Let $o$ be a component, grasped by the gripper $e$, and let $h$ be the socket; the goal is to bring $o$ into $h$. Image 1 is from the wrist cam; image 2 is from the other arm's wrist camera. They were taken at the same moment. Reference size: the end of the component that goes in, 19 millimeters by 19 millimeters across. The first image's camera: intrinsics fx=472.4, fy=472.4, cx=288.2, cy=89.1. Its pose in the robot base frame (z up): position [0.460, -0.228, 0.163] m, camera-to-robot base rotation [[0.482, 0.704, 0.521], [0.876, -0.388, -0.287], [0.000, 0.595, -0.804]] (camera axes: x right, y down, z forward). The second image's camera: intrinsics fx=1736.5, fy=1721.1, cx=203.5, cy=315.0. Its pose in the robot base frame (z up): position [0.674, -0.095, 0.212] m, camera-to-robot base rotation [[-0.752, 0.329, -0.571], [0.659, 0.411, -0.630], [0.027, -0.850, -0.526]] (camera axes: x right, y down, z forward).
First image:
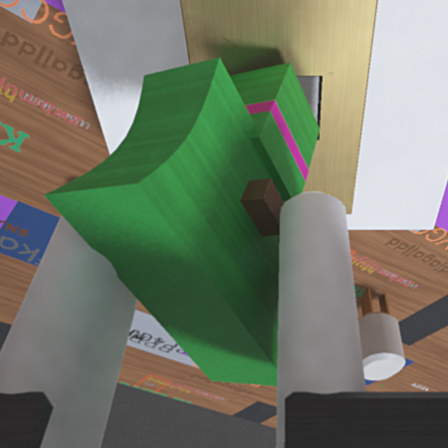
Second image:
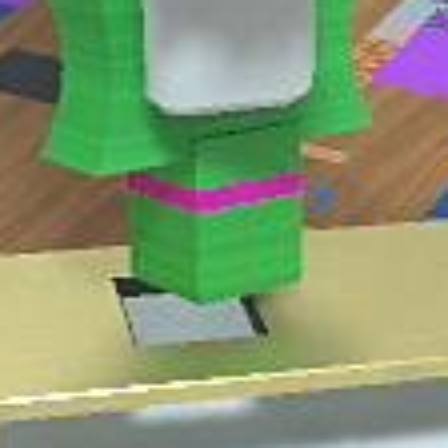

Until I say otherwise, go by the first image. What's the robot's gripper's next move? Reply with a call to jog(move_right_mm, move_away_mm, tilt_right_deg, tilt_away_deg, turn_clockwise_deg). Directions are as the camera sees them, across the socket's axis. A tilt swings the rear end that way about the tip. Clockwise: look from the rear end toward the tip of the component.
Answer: jog(2.4, 4.5, 13, -1, 22)

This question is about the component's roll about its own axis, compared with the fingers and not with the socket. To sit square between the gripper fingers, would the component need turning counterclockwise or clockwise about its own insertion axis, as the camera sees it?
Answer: Clockwise
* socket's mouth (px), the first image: [279, 109]
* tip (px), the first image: [269, 101]
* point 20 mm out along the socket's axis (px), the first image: [277, 169]
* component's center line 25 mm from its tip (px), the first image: [235, 179]
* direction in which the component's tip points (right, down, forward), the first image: [0.23, -0.58, 0.78]
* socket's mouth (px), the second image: [188, 305]
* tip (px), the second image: [215, 280]
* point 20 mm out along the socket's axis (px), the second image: [191, 190]
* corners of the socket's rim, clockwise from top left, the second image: [115, 279], [235, 269], [264, 332], [138, 344]
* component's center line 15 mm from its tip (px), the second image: [213, 186]
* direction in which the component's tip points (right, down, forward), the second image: [0.03, 0.95, 0.32]
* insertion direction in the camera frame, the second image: [-0.03, 0.85, 0.53]
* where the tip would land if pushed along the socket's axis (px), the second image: [215, 295]
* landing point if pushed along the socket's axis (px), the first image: [269, 94]

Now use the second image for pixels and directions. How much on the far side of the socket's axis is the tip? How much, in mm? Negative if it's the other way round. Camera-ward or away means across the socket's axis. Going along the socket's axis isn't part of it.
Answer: +3.2

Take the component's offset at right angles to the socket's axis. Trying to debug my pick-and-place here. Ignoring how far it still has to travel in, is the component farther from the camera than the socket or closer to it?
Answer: Farther
